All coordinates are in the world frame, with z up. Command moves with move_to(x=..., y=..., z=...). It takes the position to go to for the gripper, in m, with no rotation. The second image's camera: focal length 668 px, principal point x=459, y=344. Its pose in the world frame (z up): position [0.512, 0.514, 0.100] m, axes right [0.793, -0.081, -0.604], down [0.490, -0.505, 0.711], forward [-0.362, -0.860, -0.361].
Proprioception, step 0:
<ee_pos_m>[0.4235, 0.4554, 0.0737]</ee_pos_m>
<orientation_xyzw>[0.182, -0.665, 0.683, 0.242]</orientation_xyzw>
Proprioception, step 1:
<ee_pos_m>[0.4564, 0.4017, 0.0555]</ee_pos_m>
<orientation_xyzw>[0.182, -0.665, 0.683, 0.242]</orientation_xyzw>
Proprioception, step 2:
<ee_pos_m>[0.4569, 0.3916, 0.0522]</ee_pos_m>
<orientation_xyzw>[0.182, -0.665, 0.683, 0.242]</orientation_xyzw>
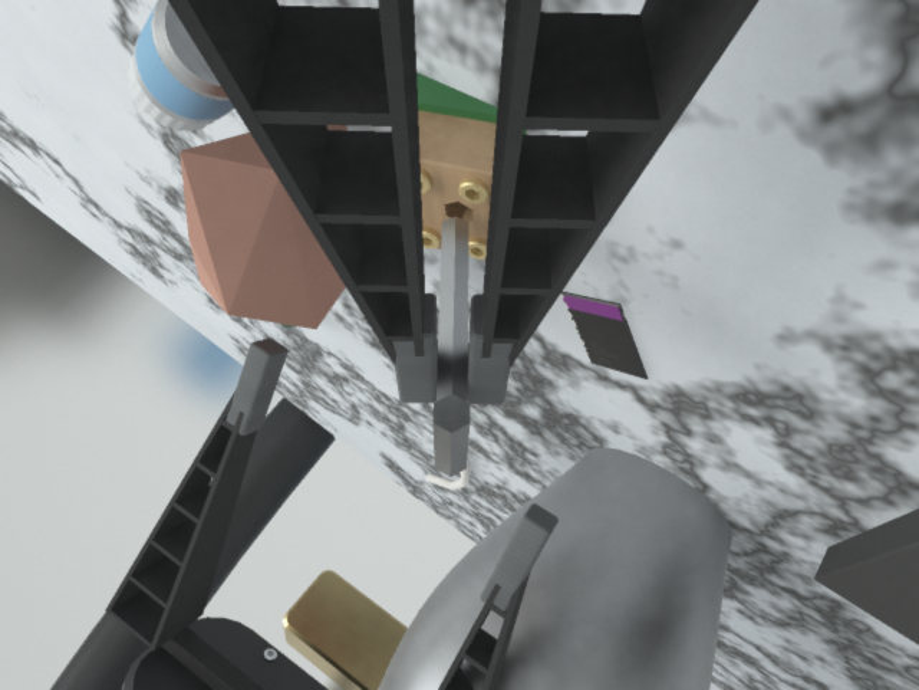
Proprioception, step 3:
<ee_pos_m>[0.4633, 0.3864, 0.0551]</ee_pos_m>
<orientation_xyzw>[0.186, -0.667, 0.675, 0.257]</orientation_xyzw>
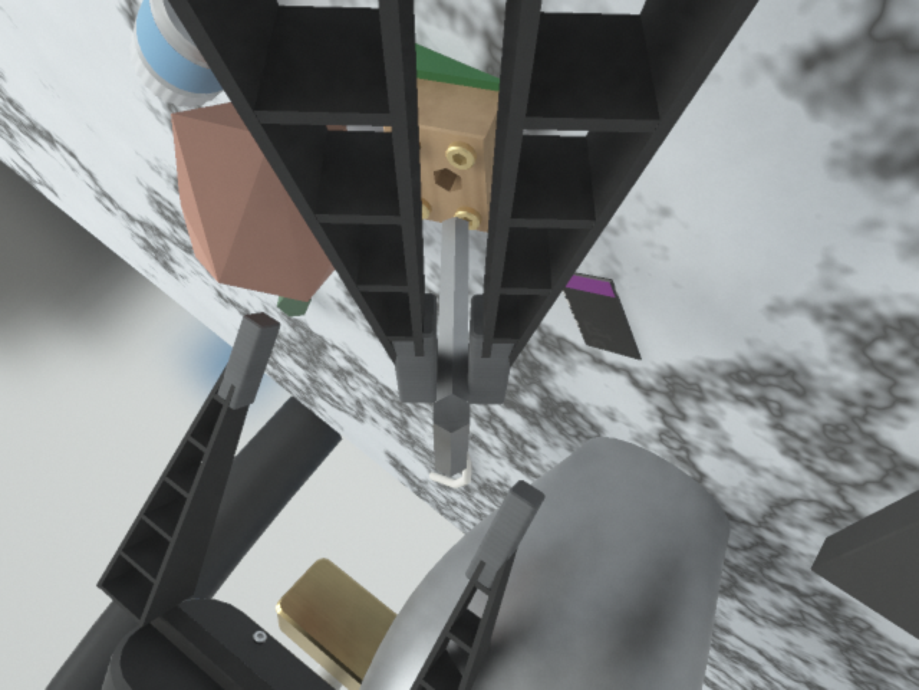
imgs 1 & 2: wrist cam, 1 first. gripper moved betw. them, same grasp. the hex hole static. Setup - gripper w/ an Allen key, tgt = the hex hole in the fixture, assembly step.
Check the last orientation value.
[0.186, -0.667, 0.675, 0.257]
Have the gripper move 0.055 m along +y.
move_to(x=0.4633, y=0.4414, z=0.0551)
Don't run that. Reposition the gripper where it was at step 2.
move_to(x=0.4569, y=0.3916, z=0.0522)
